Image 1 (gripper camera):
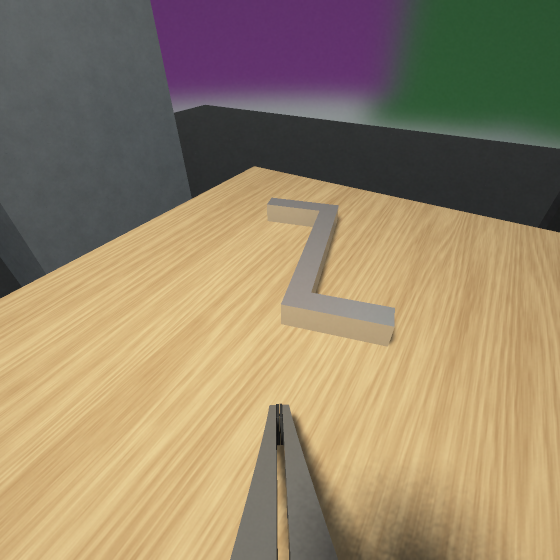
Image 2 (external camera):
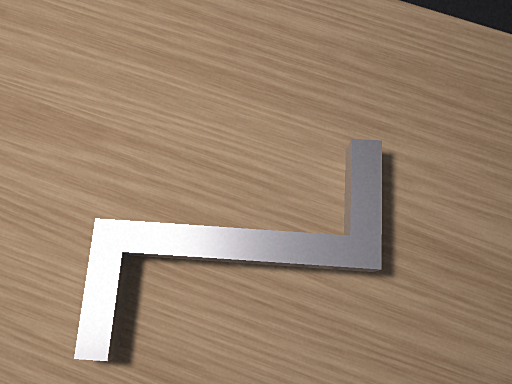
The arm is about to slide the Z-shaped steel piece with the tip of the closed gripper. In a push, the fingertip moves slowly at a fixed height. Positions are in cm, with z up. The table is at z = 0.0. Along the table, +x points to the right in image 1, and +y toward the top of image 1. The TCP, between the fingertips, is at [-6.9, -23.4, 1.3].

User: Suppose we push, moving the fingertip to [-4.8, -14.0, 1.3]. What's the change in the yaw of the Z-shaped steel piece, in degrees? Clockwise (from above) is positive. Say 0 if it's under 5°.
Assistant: 0

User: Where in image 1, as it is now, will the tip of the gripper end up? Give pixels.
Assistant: [308, 285]

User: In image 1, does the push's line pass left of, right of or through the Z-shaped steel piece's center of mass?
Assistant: Through it

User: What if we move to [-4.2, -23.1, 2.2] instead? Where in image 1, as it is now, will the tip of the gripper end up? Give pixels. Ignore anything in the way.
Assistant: [339, 400]

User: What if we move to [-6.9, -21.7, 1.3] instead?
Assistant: [279, 383]
